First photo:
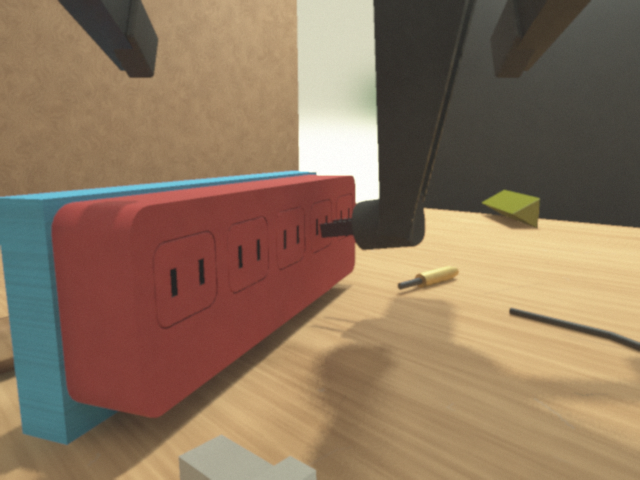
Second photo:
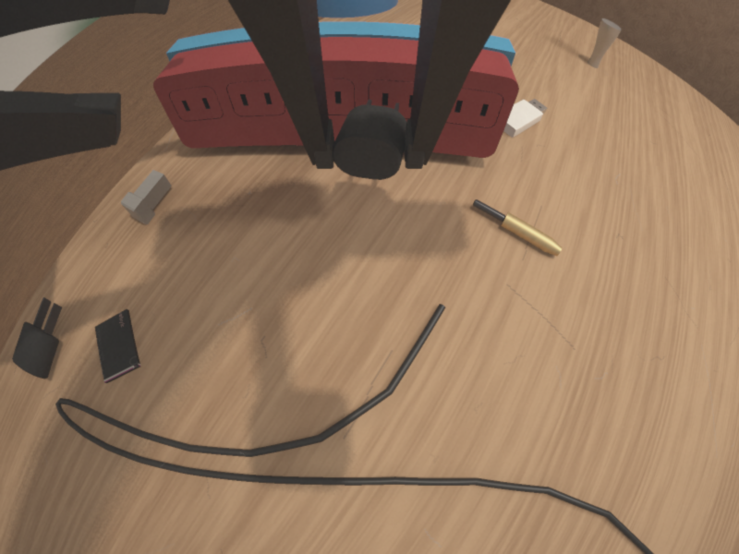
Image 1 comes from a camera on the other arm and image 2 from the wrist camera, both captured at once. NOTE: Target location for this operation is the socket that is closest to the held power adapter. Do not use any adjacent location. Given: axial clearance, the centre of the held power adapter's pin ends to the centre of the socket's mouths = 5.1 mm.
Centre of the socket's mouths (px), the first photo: (322, 225)
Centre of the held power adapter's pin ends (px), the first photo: (327, 228)
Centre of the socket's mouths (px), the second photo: (398, 100)
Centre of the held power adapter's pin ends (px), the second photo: (383, 106)
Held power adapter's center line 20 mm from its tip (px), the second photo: (375, 128)
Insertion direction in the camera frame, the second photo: [0.08, -0.91, 0.41]
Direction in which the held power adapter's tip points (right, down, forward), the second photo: [0.19, -0.82, 0.53]
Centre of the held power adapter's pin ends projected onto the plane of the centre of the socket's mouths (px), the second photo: (384, 100)
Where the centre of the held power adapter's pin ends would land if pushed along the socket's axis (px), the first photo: (316, 228)
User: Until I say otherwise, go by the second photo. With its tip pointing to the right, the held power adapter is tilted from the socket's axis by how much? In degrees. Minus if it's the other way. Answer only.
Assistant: 7
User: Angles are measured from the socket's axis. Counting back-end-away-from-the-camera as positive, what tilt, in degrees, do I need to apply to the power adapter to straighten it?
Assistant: 9 degrees
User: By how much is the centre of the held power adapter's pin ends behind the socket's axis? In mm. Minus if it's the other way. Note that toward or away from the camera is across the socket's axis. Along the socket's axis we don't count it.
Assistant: 0.4
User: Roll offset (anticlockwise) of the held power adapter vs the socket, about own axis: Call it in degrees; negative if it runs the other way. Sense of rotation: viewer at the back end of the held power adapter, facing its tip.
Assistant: 0
